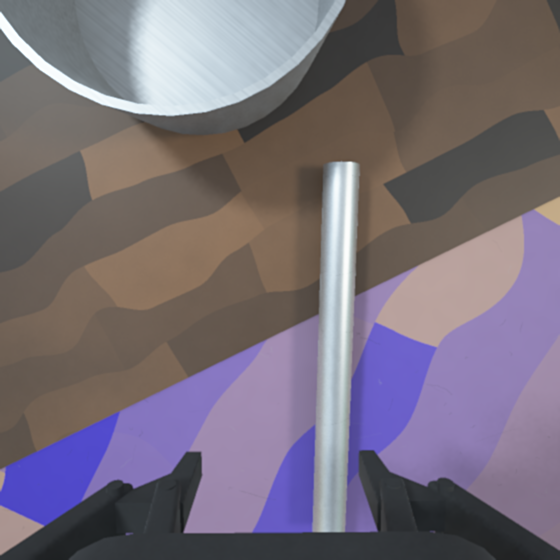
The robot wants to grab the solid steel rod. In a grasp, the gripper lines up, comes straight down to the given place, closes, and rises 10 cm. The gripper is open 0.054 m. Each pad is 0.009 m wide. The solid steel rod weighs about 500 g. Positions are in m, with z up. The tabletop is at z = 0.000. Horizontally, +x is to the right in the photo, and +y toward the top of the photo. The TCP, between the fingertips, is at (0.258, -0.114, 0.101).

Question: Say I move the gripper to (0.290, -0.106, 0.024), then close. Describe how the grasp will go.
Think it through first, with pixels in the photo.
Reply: Open fingertips: (289, 367) and (389, 366)
Their height above the table: 0.024 m
Way in: clear.
Between the pads: nothing. They close 0.005 m short of it.
Answer: The fingers miss it, and close on air.

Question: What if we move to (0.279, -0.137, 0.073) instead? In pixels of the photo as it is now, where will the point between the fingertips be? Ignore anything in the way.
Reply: (329, 476)

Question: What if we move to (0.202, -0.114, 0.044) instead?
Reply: (164, 396)
